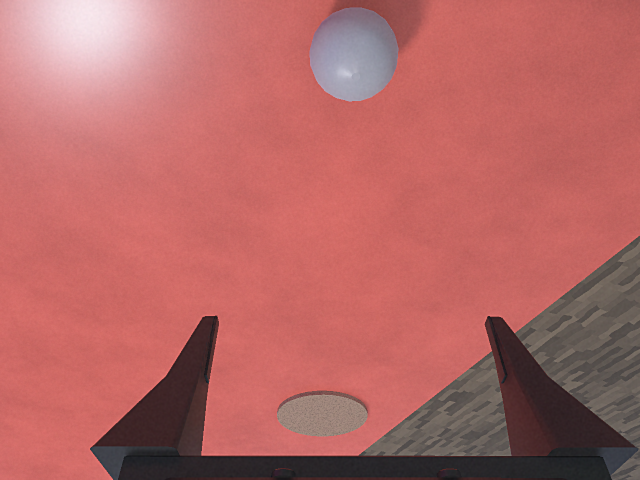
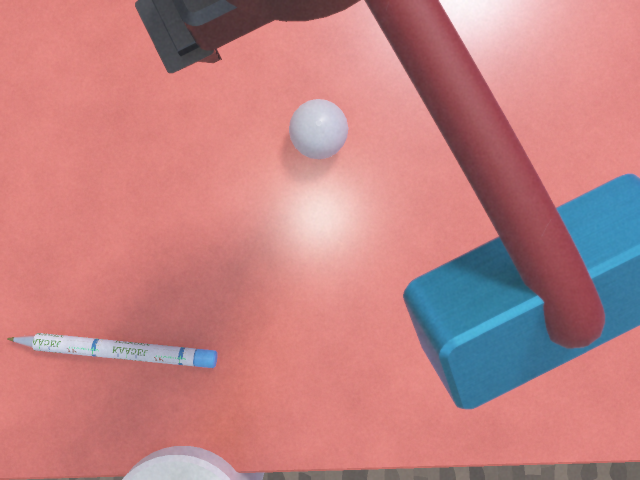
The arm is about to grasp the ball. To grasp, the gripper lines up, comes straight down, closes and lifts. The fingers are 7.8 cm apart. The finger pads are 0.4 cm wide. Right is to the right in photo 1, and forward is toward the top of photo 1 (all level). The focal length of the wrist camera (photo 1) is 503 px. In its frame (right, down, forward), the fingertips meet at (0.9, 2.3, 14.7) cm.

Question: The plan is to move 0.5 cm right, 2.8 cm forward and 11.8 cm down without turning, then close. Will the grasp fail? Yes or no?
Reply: No

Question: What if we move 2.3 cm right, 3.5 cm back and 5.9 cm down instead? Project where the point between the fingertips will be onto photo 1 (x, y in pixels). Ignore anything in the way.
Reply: (396, 254)

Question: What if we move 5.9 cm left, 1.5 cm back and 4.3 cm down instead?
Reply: (186, 250)

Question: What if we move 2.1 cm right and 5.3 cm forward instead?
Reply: (458, 174)

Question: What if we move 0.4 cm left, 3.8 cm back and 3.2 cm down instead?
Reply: (333, 311)

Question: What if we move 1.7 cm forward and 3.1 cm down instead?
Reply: (350, 204)

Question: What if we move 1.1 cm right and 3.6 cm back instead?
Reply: (380, 381)

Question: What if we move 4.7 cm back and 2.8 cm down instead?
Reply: (343, 332)
